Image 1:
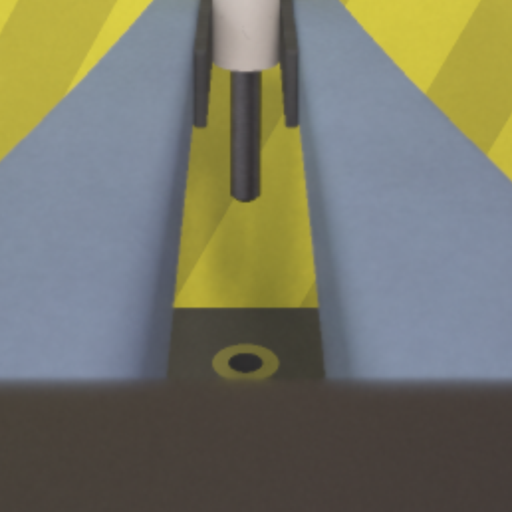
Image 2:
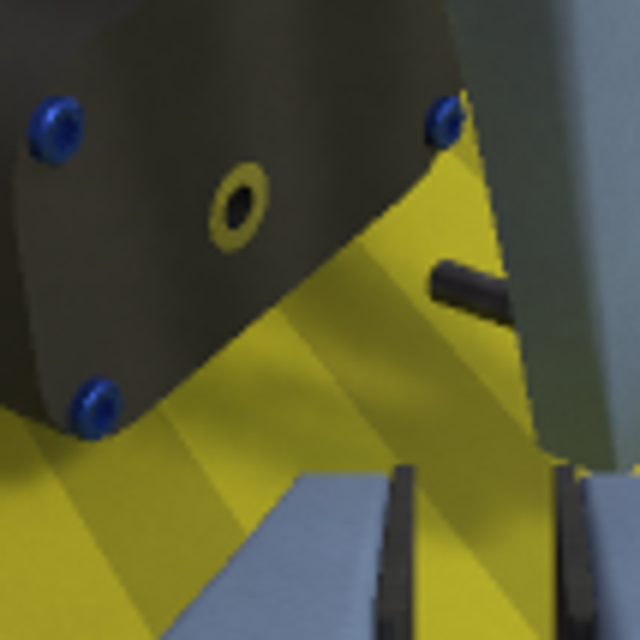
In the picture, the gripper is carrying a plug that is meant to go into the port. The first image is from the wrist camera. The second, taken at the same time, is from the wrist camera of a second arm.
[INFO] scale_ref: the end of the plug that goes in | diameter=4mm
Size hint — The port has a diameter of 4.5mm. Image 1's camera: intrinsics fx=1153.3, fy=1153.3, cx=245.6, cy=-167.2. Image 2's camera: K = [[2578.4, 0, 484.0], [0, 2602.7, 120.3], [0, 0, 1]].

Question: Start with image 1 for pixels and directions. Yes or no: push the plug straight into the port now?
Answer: Yes. It's lined up and straight, so guide it straight in.
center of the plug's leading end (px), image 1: [245, 197]
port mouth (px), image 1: [245, 363]
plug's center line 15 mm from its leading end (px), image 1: [245, 83]
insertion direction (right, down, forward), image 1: [0.00, 0.99, 0.11]
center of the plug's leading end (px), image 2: [435, 278]
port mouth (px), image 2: [238, 206]
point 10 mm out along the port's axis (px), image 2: [324, 237]
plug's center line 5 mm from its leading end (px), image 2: [481, 295]
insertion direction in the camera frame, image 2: [-0.84, -0.26, 0.48]
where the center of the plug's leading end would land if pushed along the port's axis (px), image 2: [238, 208]
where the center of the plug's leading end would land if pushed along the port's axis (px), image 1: [245, 362]
